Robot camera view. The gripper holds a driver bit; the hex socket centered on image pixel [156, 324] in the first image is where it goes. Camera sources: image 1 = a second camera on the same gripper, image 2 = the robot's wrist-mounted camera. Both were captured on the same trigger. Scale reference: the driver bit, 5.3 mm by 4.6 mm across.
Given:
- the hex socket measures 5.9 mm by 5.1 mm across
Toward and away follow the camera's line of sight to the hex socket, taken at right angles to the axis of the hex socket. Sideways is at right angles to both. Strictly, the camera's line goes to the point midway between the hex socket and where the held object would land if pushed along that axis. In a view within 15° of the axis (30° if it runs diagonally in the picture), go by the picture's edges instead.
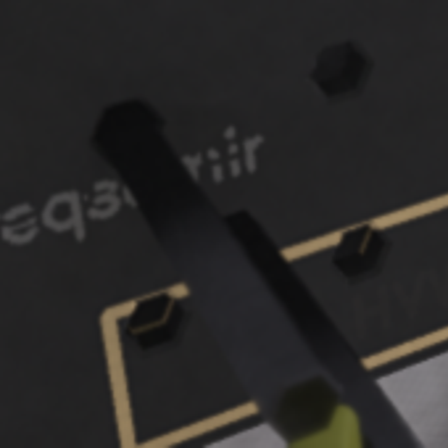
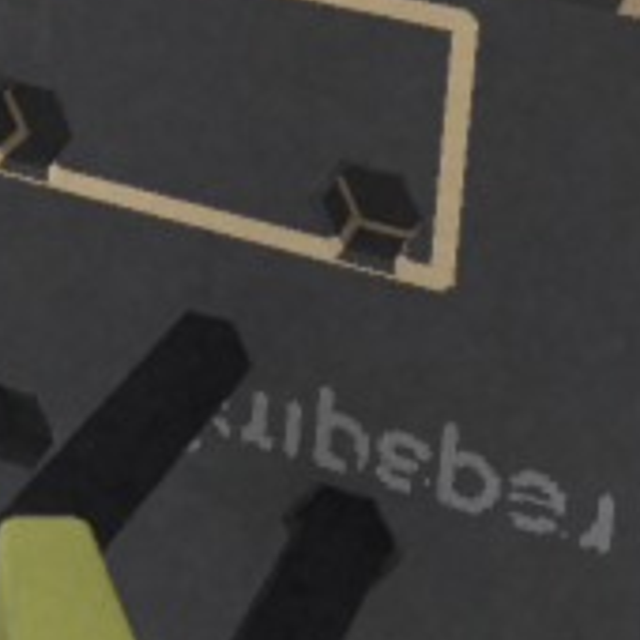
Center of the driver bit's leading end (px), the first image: (233, 233)
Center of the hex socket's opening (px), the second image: (369, 216)
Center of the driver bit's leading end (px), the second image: (209, 352)
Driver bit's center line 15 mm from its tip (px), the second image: (105, 472)
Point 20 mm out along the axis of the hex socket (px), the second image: (254, 391)
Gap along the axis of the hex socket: 3.4 mm
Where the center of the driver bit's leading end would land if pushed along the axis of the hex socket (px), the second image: (229, 324)
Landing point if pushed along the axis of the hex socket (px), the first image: (222, 216)
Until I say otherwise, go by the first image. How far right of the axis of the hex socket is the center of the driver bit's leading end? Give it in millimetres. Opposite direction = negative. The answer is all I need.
+10.0
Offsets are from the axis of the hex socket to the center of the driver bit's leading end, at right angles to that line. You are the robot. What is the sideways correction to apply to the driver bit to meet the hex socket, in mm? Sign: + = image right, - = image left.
-10.0 mm
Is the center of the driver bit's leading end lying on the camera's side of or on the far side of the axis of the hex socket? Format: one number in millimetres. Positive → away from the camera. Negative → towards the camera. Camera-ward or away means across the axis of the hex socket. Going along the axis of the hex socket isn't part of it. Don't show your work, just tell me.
-5.7
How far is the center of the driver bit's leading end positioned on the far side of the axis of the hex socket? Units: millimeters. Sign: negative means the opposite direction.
-5.7
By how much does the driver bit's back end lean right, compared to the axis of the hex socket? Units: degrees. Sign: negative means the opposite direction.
0
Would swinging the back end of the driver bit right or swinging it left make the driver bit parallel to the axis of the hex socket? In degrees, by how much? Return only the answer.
0°
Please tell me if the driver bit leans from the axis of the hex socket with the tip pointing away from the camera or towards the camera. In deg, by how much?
Towards, 4°
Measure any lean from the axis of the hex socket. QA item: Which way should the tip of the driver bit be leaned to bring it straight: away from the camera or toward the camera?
The tip should be leaned 4° away from the camera.
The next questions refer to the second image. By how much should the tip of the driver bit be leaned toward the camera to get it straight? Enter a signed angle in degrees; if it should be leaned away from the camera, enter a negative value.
3°
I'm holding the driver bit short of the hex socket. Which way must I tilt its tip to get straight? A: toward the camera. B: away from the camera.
A
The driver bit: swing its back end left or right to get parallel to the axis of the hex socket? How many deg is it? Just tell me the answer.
Right, 3°
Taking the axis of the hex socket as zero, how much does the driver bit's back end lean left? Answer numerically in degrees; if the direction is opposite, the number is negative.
+3
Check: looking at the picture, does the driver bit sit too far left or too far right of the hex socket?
Too far left
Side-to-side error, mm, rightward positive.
-2.9 mm
